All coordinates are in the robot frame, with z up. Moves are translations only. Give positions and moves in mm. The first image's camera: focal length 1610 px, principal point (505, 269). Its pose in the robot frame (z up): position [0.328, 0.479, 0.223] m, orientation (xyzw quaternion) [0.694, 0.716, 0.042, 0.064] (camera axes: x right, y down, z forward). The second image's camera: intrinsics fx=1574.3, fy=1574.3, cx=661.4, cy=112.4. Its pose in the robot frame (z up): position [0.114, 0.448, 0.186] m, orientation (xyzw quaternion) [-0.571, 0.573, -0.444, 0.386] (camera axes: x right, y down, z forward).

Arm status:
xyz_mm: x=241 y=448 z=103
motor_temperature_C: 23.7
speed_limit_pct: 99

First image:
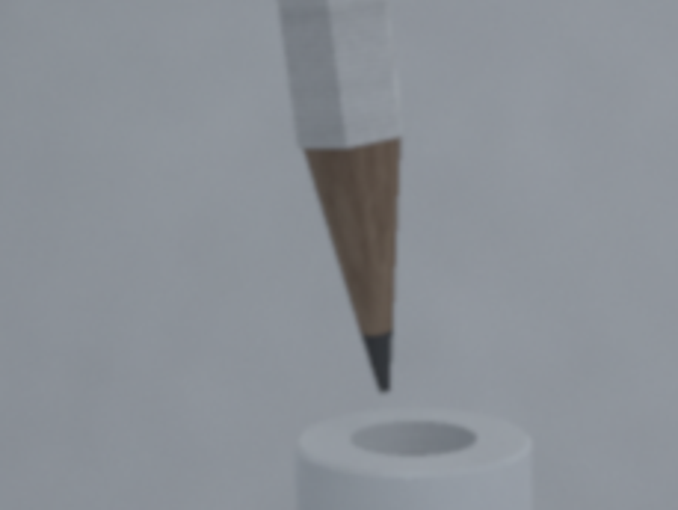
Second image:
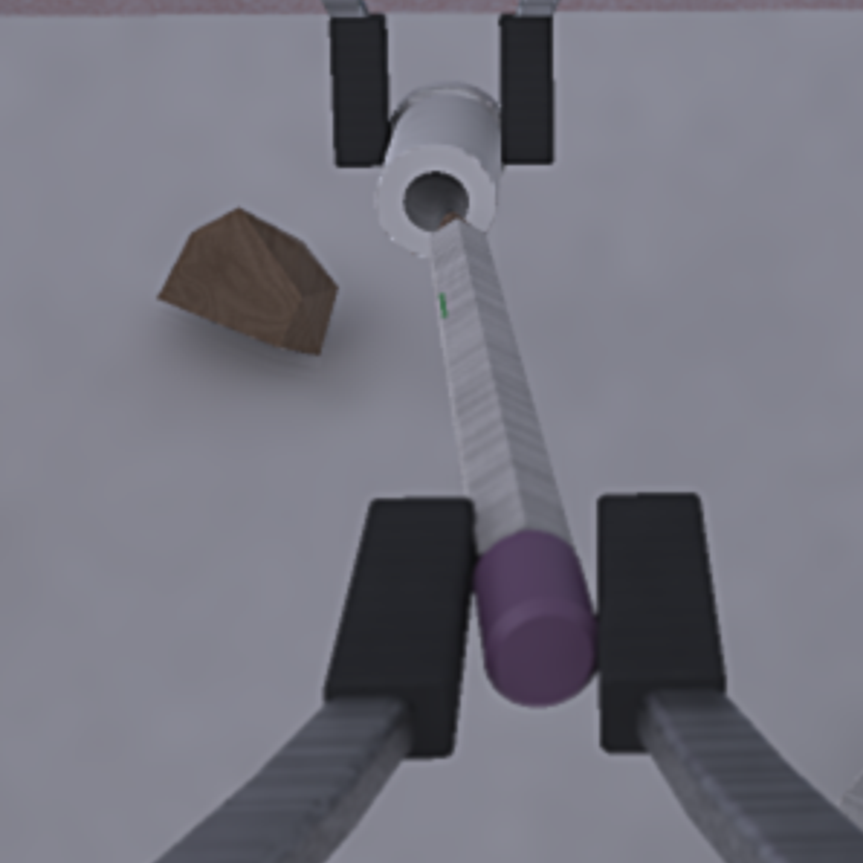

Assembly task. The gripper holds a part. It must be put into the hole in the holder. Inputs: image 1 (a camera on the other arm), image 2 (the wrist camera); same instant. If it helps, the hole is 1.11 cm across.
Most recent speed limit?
99%
